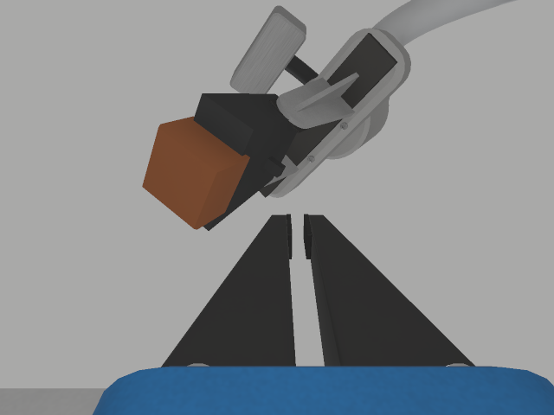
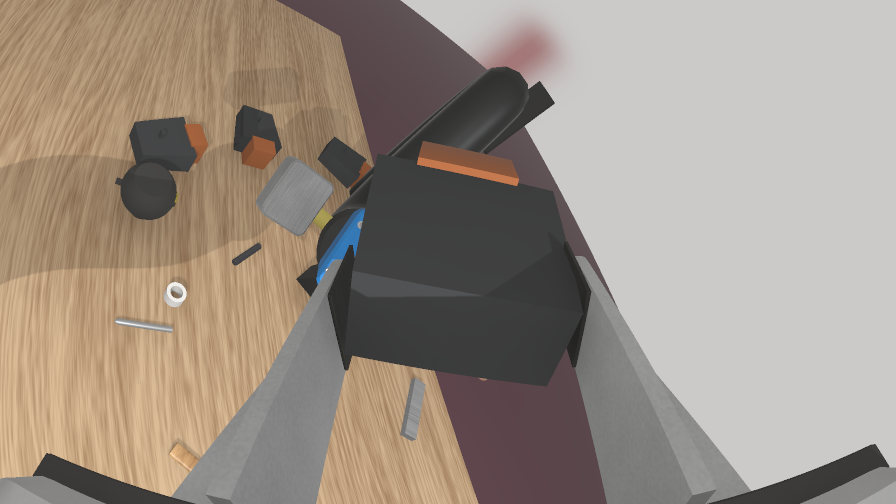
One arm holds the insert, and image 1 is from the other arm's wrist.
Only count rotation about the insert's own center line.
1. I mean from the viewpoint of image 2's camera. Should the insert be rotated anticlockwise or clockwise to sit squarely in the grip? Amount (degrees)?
anticlockwise, 14 deg

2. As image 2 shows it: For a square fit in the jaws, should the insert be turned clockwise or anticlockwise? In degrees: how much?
anticlockwise, 14 deg

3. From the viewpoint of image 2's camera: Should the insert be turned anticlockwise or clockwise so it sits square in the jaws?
anticlockwise

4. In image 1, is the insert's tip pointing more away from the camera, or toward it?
toward

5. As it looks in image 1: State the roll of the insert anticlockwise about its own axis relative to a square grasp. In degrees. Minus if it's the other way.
14
